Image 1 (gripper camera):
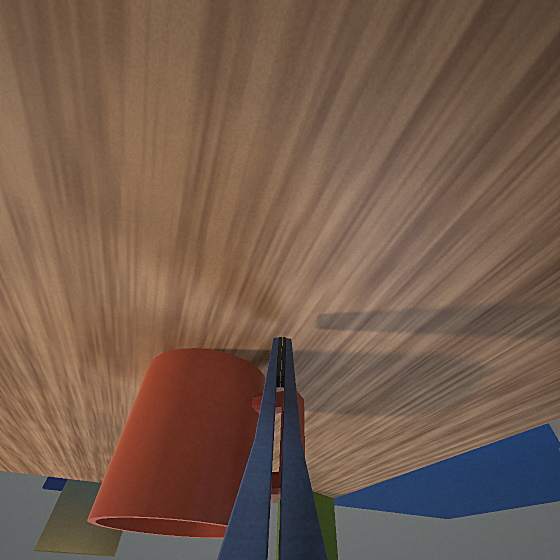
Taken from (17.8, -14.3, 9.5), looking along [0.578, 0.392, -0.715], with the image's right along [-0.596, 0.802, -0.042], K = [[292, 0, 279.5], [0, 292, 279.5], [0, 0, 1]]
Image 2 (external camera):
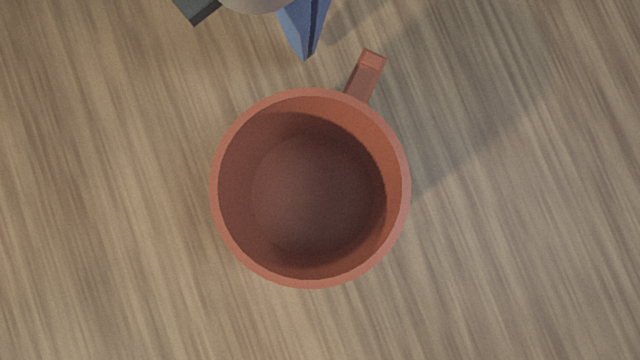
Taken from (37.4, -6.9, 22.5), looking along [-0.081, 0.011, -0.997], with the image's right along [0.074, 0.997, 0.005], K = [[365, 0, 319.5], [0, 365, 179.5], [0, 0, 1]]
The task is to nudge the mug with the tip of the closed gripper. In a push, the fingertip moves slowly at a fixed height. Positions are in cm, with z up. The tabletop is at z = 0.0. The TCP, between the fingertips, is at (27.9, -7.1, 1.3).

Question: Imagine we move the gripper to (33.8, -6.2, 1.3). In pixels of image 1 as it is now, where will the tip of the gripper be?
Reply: (237, 390)

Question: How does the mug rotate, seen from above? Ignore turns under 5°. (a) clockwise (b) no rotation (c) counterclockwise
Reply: a

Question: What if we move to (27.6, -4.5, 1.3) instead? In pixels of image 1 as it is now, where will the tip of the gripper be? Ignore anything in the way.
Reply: (324, 359)

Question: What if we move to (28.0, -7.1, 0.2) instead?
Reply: (281, 326)
